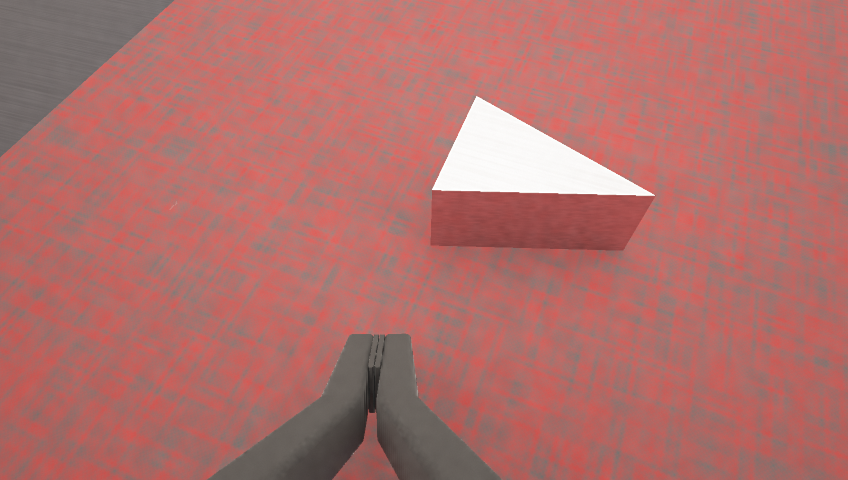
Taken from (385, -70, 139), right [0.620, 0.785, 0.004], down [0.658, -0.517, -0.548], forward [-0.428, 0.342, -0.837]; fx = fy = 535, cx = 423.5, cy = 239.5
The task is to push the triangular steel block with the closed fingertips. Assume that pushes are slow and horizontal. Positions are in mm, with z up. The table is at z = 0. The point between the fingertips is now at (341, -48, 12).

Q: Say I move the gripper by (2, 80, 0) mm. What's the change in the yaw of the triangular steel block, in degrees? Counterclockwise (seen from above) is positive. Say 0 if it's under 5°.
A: 25

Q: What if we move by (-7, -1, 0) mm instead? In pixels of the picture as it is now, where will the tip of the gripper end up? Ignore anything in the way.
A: (362, 337)
